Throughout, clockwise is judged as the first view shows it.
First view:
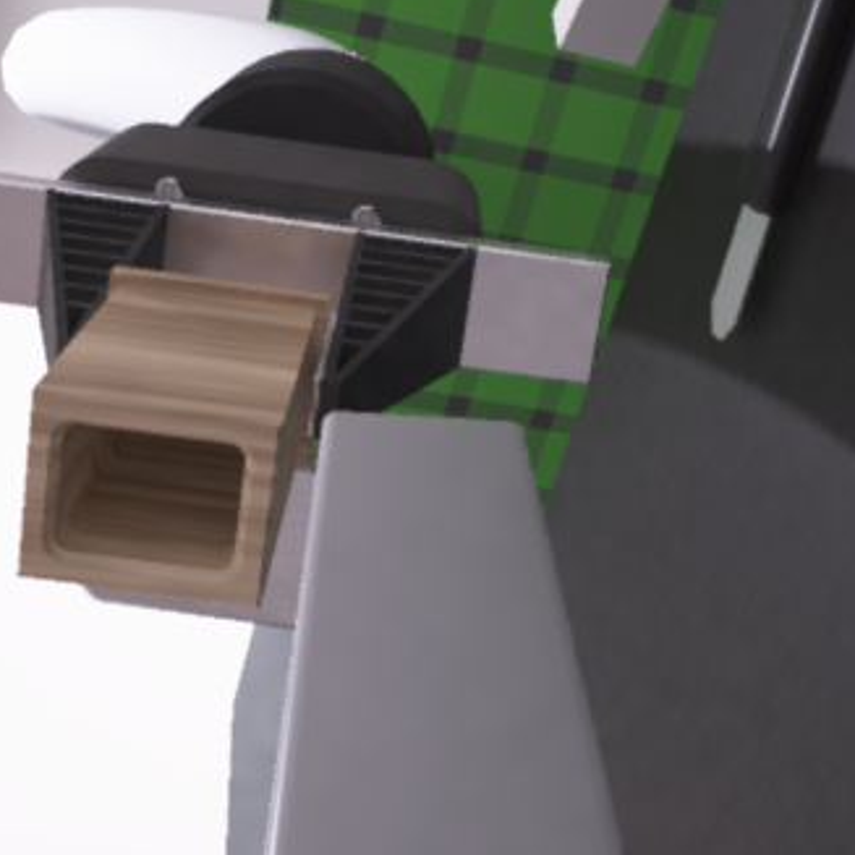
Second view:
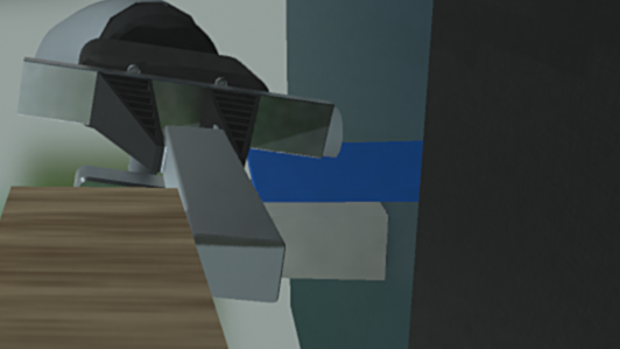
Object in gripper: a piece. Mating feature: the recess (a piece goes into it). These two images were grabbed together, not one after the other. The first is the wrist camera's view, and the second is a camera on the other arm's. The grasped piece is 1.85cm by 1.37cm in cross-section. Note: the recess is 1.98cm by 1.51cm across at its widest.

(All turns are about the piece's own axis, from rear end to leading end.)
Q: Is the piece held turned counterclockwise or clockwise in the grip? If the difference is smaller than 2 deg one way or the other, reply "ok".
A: clockwise
